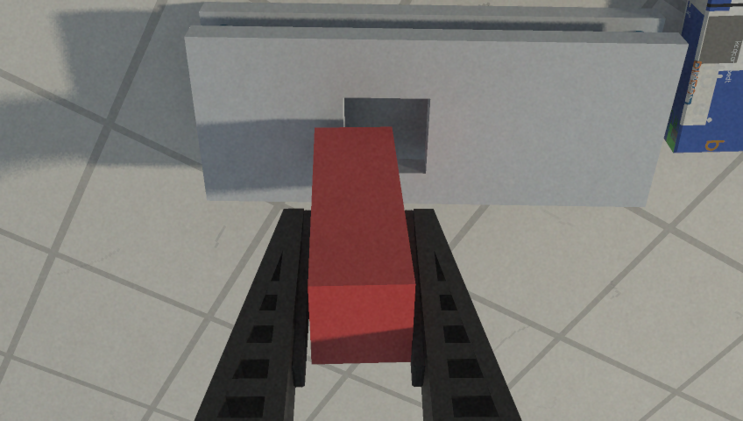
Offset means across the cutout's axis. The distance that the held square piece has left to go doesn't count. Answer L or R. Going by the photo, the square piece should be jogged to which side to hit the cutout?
R

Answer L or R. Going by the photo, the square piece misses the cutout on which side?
L

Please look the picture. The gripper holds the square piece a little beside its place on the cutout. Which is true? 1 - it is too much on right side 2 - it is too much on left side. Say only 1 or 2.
2

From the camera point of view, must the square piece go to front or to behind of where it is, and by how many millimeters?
To front, 3.6 mm

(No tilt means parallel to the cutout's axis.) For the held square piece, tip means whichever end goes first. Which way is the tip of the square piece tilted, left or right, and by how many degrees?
Left, 3.1 degrees

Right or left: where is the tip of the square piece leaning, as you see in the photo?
left
